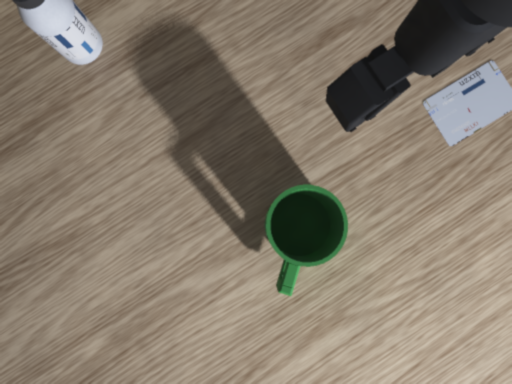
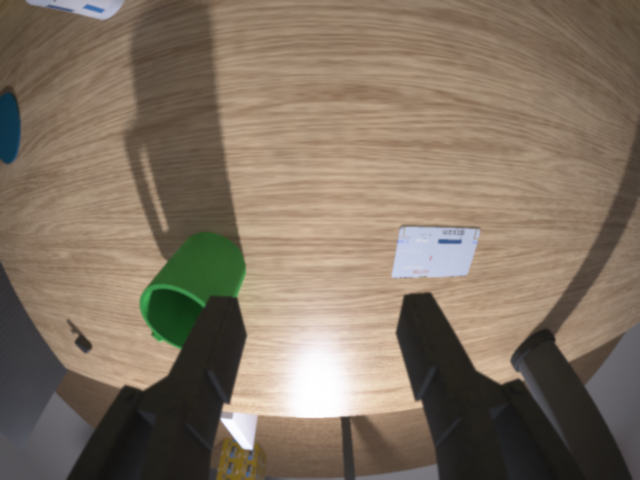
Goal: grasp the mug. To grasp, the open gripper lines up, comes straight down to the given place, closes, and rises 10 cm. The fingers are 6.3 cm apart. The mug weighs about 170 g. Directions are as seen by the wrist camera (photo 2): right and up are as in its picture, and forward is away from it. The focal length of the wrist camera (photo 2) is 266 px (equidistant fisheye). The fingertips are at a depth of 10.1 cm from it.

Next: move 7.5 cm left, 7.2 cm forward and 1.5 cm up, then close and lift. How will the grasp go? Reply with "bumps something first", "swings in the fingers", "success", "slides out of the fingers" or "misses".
bumps something first

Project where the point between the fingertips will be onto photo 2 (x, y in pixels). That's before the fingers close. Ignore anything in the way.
(212, 263)

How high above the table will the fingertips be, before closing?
5.6 cm
